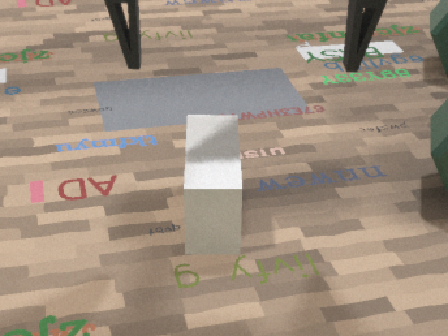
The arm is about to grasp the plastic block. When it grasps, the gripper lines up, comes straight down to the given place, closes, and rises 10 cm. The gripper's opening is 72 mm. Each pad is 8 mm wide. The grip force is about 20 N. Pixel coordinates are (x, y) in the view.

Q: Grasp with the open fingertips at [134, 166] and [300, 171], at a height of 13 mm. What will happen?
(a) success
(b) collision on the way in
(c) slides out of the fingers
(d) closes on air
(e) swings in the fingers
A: a
